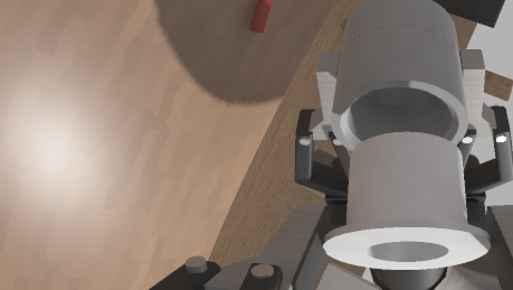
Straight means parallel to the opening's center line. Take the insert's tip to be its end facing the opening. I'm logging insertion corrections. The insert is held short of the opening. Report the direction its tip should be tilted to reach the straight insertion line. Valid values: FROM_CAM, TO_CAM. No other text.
FROM_CAM
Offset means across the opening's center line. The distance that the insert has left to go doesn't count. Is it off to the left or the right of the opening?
right
